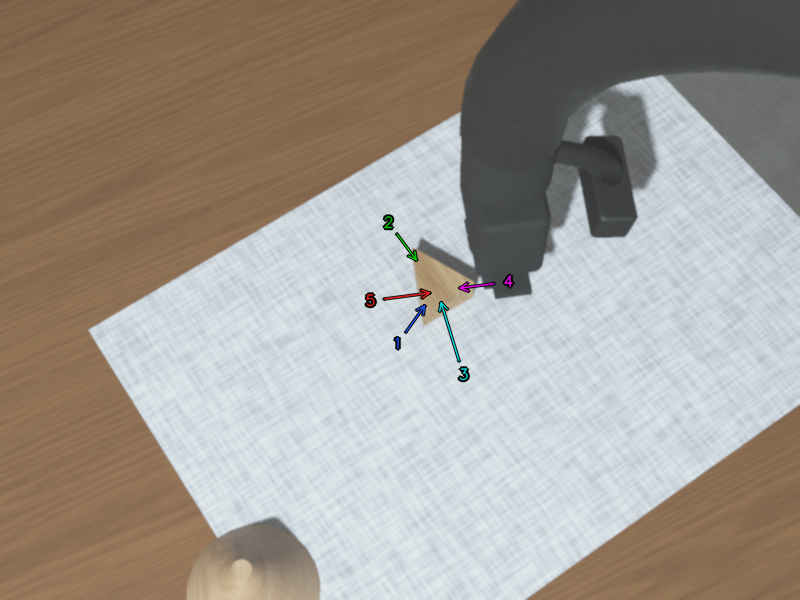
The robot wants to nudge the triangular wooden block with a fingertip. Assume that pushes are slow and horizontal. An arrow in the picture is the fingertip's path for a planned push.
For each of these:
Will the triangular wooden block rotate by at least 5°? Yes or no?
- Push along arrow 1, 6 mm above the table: Yes
